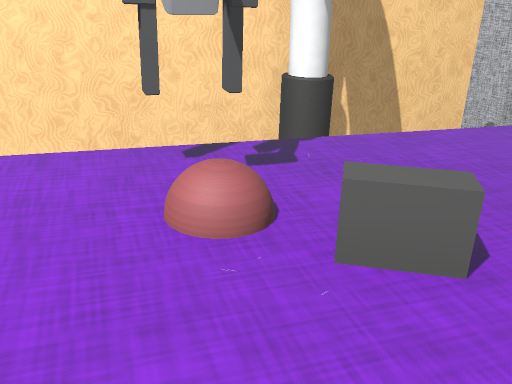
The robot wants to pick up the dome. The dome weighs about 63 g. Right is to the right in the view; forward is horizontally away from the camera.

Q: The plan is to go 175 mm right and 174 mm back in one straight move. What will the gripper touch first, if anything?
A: Nothing
